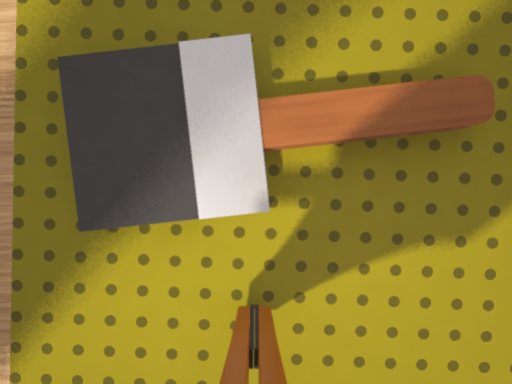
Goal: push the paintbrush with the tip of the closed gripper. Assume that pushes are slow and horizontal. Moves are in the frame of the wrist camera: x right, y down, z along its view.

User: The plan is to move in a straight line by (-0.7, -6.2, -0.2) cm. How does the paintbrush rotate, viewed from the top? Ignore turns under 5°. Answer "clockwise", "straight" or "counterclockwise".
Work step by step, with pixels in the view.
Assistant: The push goes from (254, 313) to (236, 157).
In the view, it goes mostly up.
The center of mass is at (232, 129).
The push's line passes through the center of mass.
Pushing up, through the center of mass, slides it with almost no turn.
Answer: straight

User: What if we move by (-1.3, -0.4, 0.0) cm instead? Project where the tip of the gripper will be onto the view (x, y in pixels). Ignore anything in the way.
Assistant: (222, 303)

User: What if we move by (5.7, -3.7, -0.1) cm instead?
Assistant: (398, 219)

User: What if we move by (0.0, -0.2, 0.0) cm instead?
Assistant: (254, 308)

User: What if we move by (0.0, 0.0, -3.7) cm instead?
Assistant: (253, 369)
